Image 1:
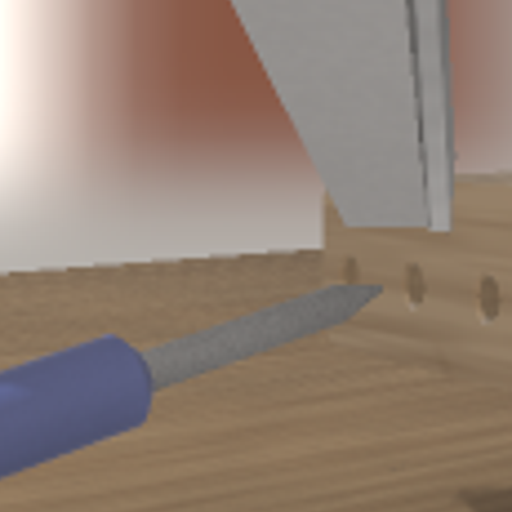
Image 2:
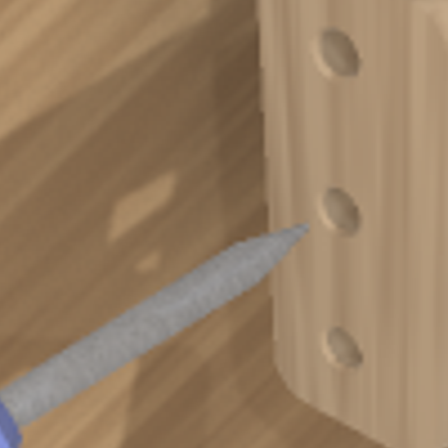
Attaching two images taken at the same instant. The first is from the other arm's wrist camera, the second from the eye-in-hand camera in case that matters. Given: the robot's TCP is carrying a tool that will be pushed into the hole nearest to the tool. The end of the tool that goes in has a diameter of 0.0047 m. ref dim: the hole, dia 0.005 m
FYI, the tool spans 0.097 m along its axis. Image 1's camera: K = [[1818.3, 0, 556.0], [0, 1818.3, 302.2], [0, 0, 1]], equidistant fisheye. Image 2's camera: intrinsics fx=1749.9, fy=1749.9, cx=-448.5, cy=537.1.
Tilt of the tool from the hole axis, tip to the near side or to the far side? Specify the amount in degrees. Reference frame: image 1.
far side, 11°
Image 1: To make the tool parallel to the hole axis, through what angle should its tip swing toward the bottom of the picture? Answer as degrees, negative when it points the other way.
13
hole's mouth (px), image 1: (412, 286)
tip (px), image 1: (381, 288)
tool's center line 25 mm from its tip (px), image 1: (217, 346)
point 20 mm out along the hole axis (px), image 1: (263, 294)
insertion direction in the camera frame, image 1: [0.85, -0.05, 0.53]
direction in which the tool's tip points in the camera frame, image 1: [0.70, -0.27, 0.66]
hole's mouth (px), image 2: (338, 212)
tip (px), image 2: (308, 225)
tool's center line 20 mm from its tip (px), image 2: (138, 330)
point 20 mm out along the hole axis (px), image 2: (188, 303)
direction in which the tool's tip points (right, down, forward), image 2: [0.84, -0.53, -0.12]
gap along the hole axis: 4.0 mm
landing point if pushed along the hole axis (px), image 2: (337, 207)
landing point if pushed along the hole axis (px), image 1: (410, 286)
